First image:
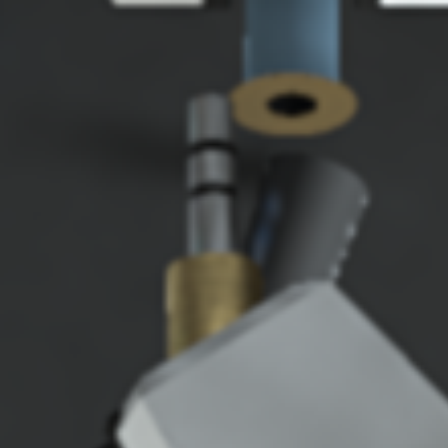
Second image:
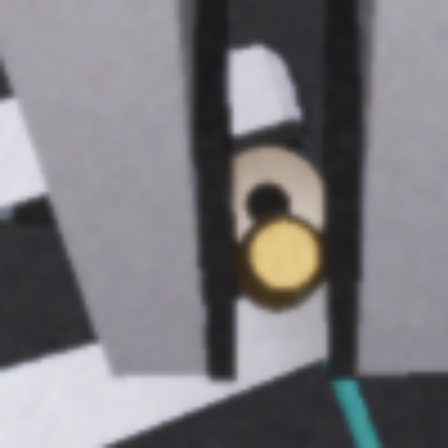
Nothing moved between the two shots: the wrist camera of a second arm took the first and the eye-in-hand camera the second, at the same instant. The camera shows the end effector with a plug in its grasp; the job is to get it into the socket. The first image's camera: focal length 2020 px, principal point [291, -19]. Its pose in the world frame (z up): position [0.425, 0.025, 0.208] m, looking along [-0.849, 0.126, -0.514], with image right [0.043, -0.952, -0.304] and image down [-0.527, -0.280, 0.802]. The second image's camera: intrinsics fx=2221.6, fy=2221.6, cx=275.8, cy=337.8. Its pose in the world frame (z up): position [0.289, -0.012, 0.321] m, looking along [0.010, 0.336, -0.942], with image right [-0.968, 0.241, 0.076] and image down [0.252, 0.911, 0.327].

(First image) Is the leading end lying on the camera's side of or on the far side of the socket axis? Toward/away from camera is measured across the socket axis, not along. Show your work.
Leading end at [211, 98], socket at [291, 104]
Gap along the axis ≈ 0.2 mm
Pushed straight in, it lands at [211, 96]
Its miss has a component of 7.4 px towards the camera
Scale that way ≈ 6.24 px/mm
Offset = 7.4 / 6.24 = 1.2 mm
So: camera's side
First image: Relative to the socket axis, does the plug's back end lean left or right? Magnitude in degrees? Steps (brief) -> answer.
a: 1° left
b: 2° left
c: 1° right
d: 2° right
Leading end at [211, 98]
10 mm back along its center line: [213, 220]
If it were straight, that would be at [208, 218]
The difference has a component of 5.3 px right
At about 13.58 px/mm, that's 5.3 / 13.58 = 0.4 mm
Its back end leans asin(0.4 / 10) = 2° that way, so its leading end points left
So: d
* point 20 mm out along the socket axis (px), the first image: [291, 350]
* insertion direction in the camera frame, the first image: [0.00, -0.85, 0.53]
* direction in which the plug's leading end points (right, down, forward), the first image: [-0.04, -0.87, 0.50]
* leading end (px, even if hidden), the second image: [274, 277]
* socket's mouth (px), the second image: [267, 205]
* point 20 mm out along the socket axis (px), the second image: [266, 198]
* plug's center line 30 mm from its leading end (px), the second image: [281, 261]
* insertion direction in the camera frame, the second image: [0.00, -0.03, 1.00]
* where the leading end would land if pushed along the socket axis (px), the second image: [274, 277]
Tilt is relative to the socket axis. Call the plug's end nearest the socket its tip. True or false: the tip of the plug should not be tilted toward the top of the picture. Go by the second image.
False
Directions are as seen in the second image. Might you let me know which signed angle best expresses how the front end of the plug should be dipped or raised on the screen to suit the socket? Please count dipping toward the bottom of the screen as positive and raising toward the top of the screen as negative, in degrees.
-3°
